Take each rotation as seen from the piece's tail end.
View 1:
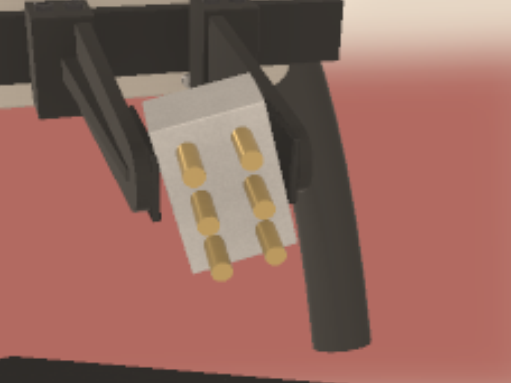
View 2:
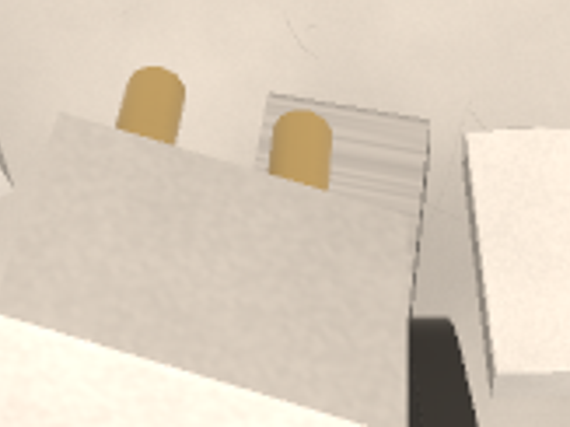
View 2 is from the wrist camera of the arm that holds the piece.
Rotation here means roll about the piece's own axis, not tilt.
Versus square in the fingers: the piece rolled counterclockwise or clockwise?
Clockwise
